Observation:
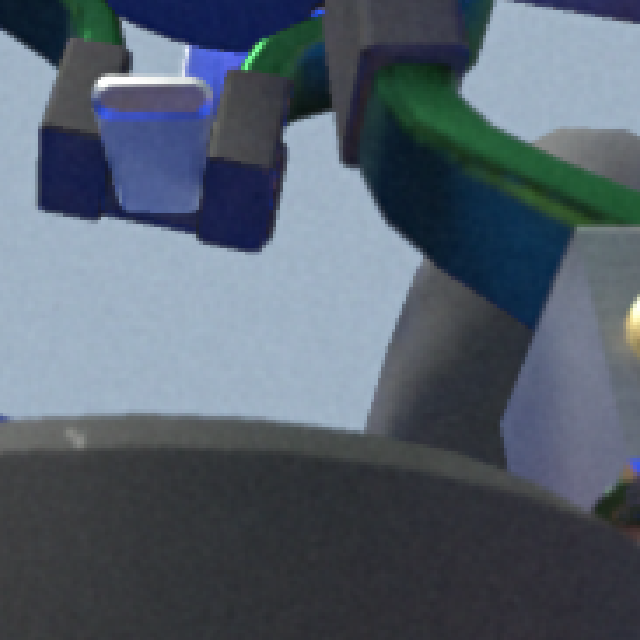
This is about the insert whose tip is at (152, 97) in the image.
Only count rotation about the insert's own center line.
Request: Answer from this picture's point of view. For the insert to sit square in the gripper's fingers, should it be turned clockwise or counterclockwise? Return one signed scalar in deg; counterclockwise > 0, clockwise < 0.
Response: -11
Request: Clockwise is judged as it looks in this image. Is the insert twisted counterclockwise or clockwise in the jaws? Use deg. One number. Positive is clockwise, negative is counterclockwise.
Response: -11
